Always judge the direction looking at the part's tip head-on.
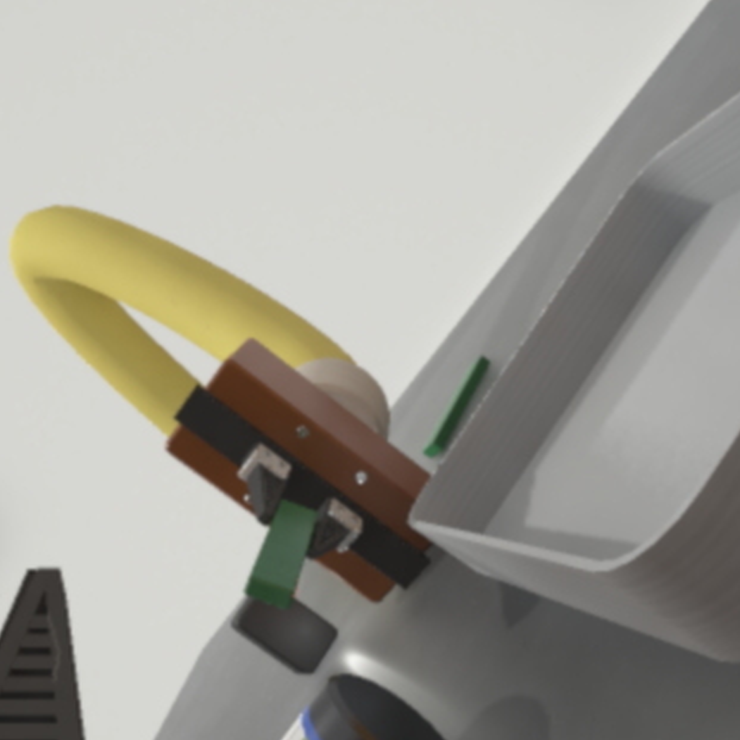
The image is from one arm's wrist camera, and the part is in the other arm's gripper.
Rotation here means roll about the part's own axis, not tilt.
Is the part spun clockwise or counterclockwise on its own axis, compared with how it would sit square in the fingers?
Counterclockwise
